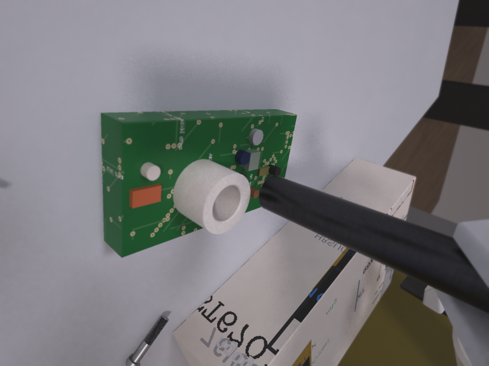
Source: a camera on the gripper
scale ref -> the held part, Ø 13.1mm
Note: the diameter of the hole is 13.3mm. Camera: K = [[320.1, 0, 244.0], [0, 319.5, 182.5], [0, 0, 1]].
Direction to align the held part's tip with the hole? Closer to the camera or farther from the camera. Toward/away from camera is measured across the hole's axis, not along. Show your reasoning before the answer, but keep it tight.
Tip at x=271, y=192, hole at x=228, y=204
Gap along the axis ≈ 5.1 mm
Pushed straight in, it lands at x=261, y=187
Its miss has a component of 22.1 px farther from the camera
Scale that way ≈ 1.62 px/mm
Offset = 22.1 / 1.62 = 13.6 mm
Final answer: Closer
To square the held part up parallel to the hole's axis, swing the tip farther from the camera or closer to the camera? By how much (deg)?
8° closer
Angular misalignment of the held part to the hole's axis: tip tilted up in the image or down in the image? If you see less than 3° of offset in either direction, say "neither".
neither
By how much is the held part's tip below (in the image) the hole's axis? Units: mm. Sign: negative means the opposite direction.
-10.6
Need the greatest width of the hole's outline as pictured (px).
39
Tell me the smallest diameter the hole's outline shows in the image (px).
24
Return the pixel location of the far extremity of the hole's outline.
x=238, y=208
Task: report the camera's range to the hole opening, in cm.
11.0 cm
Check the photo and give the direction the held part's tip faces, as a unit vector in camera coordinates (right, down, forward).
[-0.66, -0.27, 0.70]
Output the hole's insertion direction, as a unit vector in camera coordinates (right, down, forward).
[-0.73, -0.34, 0.60]
